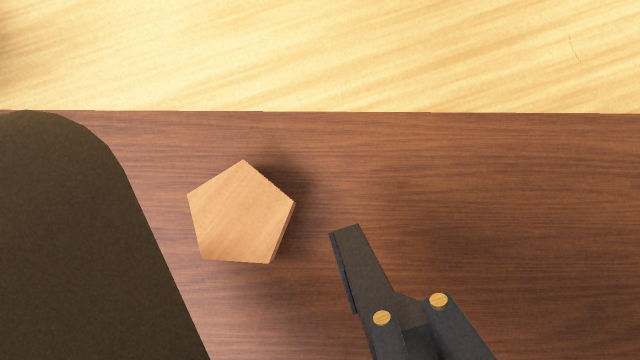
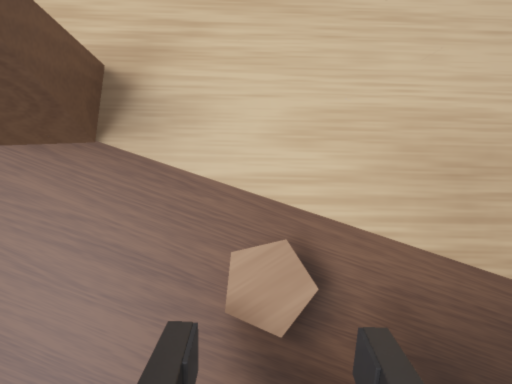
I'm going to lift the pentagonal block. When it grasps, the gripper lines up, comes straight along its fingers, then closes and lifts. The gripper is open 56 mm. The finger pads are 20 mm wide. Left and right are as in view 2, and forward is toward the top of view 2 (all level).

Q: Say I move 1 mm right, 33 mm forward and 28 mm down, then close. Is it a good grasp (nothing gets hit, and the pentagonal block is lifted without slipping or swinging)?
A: Yes

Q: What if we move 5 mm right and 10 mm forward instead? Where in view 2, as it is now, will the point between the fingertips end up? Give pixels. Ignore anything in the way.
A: (289, 319)
